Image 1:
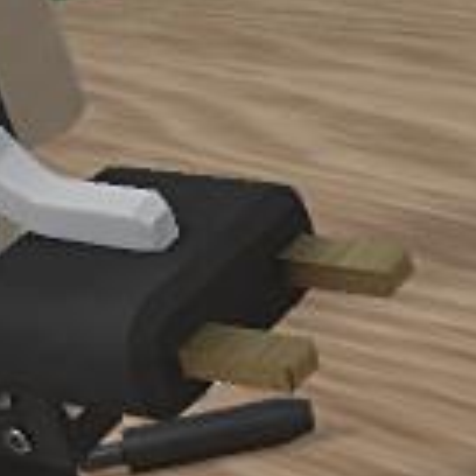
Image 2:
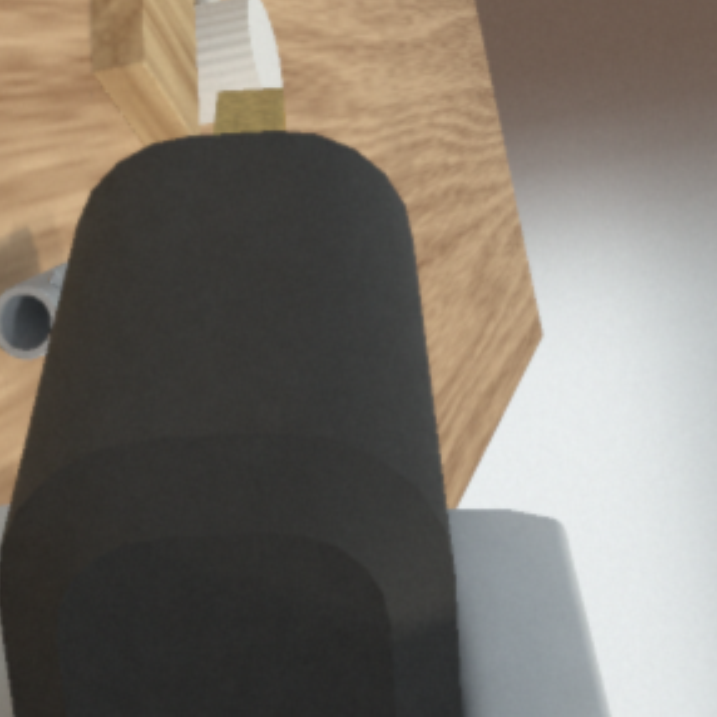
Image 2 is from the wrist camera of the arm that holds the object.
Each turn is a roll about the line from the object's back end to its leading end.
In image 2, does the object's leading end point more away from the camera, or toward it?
away

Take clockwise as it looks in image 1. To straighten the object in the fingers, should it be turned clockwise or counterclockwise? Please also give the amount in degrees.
counterclockwise, 5°

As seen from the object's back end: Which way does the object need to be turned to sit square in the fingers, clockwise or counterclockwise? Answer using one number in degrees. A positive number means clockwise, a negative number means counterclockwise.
5

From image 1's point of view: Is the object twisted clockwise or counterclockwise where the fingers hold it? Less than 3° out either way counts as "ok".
clockwise

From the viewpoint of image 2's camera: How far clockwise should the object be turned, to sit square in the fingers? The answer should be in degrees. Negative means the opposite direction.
5
